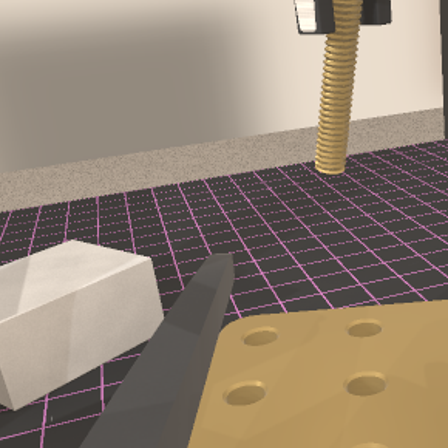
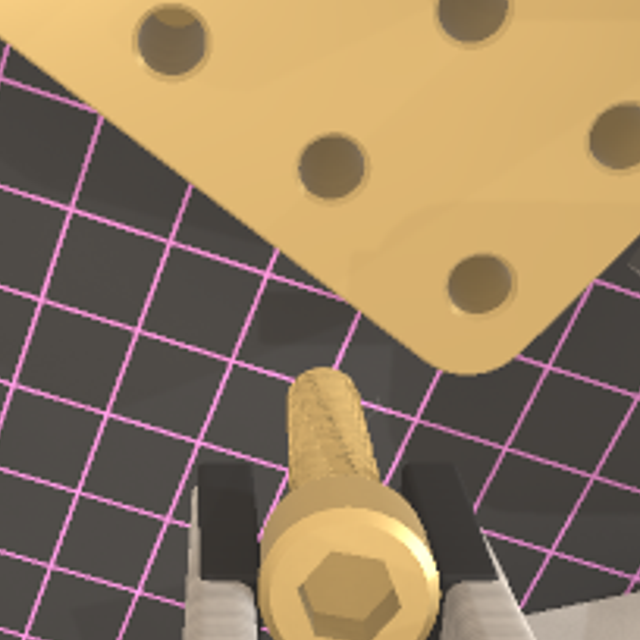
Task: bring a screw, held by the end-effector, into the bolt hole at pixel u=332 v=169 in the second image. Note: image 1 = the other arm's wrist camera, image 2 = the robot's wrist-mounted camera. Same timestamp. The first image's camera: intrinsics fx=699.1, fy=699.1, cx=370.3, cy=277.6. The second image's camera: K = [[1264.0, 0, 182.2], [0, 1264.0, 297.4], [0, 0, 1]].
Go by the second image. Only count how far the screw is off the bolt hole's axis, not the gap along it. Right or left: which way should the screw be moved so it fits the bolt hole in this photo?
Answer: right
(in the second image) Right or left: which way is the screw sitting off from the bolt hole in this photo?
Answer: left
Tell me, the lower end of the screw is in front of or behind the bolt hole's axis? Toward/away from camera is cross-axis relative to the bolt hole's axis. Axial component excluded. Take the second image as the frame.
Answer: Behind
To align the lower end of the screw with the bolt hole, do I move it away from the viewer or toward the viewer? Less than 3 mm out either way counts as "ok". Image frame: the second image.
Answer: Toward
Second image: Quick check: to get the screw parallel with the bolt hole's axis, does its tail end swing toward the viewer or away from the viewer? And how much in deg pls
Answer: Away, 14 deg
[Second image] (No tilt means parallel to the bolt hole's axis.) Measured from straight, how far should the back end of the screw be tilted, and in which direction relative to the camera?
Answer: 14°, away from the camera
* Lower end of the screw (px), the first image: (329, 168)
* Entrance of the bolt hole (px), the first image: (364, 327)
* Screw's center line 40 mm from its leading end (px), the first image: (342, 40)
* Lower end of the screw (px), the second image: (323, 401)
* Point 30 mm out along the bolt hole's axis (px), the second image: (350, 233)
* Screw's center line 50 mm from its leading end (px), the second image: (340, 530)
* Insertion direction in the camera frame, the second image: [0.02, -0.40, 0.92]
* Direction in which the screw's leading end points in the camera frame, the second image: [0.08, -0.17, 0.98]
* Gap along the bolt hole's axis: 49 mm
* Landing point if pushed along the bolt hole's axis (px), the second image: (299, 264)
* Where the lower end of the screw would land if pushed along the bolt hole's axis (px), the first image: (344, 307)
